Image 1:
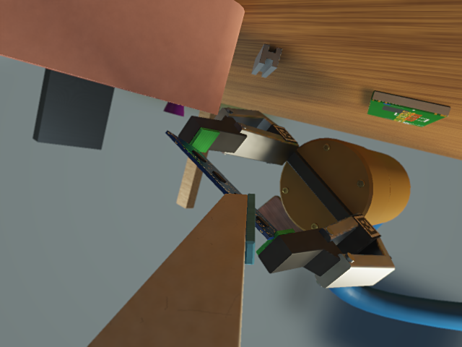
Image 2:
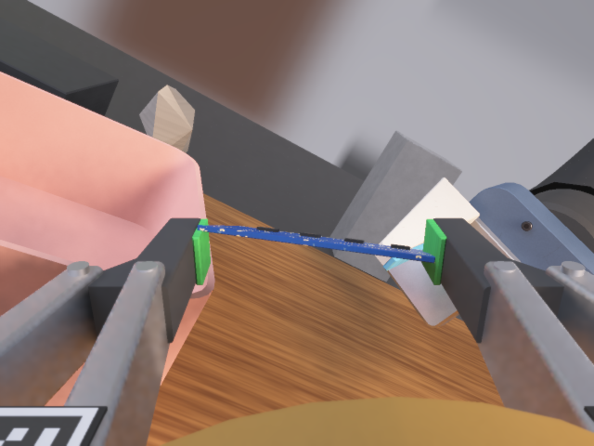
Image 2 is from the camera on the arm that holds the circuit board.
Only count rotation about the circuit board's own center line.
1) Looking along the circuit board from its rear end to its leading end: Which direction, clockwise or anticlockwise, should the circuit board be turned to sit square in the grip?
anticlockwise

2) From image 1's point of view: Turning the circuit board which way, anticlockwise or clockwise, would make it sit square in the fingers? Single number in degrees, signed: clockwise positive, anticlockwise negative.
7

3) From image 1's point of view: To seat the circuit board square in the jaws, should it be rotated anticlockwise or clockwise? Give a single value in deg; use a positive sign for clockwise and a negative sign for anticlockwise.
7

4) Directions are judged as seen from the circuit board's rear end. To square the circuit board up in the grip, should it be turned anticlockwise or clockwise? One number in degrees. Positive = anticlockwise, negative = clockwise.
7
